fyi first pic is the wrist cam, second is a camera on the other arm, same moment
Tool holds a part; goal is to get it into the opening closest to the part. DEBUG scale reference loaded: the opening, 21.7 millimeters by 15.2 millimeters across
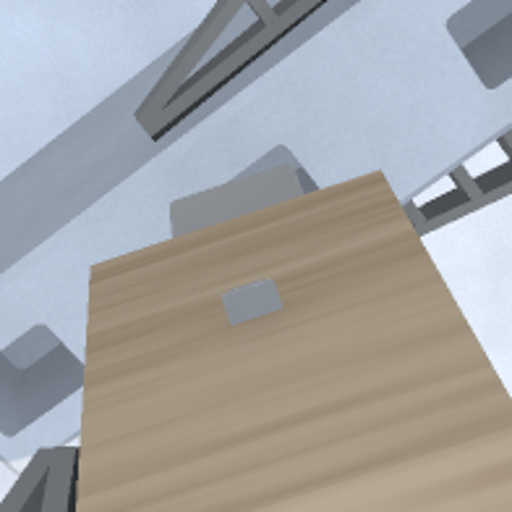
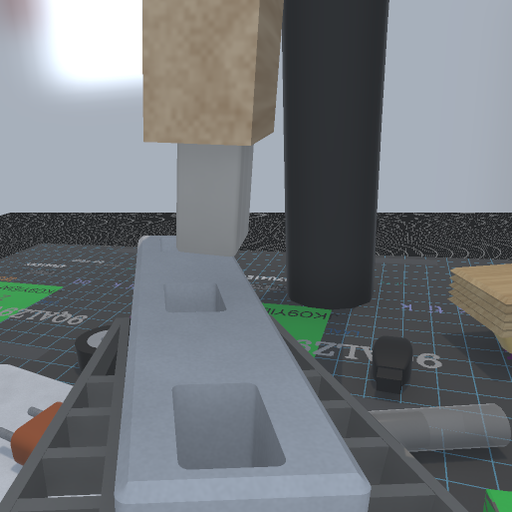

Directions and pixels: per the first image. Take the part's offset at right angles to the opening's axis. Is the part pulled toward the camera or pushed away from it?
pulled
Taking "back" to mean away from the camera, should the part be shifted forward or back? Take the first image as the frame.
back
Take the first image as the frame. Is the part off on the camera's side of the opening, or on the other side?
the camera's side
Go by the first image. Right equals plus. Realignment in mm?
3.0 mm
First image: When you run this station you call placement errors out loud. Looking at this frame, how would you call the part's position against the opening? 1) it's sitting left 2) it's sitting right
1
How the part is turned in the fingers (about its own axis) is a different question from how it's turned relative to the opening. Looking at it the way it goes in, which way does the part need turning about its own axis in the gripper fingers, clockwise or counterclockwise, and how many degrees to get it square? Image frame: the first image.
17° clockwise
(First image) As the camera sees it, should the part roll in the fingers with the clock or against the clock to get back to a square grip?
with the clock
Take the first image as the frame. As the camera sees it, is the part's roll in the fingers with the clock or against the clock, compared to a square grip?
against the clock
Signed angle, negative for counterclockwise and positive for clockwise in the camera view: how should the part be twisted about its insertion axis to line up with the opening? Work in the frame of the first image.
-20°
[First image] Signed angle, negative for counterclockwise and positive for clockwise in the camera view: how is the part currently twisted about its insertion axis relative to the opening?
20°
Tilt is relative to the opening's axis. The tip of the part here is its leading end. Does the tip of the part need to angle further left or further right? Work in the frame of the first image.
Further right
